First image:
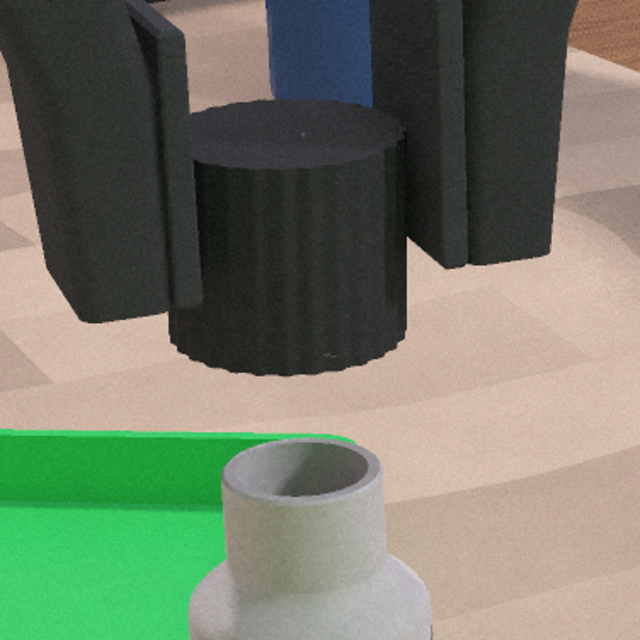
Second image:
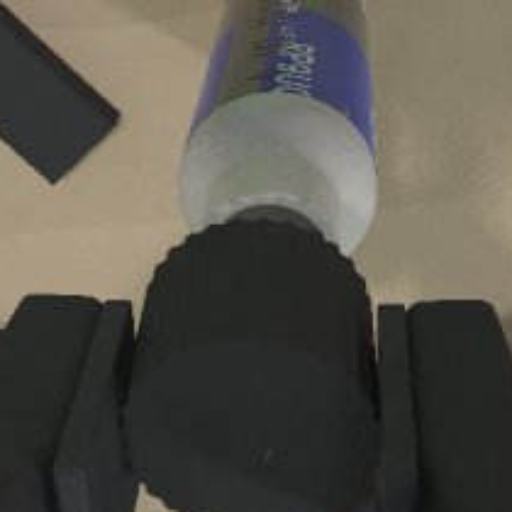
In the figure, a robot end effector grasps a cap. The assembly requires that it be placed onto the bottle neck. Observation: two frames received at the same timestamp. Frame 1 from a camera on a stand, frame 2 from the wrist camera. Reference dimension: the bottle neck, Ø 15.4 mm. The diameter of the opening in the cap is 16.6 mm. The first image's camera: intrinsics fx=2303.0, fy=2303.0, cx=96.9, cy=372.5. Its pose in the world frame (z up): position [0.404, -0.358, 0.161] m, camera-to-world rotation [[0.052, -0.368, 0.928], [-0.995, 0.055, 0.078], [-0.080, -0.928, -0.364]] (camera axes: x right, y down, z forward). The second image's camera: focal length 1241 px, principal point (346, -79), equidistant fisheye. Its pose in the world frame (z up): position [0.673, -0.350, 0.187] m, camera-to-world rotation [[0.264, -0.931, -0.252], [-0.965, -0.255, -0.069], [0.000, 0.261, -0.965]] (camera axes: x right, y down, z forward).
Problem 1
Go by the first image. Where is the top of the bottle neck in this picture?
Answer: (301, 468)
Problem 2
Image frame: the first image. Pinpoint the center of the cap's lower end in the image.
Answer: (287, 330)
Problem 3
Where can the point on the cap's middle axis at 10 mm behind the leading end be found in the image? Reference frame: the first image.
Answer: (284, 229)
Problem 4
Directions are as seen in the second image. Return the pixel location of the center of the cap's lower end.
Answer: (258, 314)
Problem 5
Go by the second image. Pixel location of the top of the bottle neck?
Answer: (269, 255)
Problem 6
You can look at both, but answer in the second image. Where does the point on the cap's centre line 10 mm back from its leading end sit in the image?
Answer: (253, 376)
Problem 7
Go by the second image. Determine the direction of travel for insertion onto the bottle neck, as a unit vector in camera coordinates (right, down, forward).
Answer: [0.00, -0.26, 0.97]
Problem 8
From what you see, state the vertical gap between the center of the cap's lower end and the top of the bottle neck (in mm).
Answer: 13.6
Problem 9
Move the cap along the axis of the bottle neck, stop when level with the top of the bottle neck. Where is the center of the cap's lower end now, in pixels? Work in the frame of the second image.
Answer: (266, 245)
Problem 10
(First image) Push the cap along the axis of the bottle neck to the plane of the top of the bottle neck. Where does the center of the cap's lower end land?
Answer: (294, 464)
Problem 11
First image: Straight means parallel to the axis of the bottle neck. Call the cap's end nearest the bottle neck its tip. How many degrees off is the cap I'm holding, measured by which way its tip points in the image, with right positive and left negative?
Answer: -2°
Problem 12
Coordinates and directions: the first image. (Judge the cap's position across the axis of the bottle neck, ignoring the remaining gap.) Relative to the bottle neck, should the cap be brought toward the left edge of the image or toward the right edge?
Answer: It should be brought toward the right edge.
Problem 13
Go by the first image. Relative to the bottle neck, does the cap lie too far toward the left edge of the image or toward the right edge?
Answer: It lies too far toward the left edge.
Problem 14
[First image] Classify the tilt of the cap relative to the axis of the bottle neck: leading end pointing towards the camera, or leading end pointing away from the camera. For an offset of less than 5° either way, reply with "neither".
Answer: neither
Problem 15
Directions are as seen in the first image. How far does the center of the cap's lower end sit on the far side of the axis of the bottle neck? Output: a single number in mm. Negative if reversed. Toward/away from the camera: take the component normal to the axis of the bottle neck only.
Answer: +1.2
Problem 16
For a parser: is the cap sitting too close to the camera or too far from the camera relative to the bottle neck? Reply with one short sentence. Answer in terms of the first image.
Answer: It is too far from the camera.
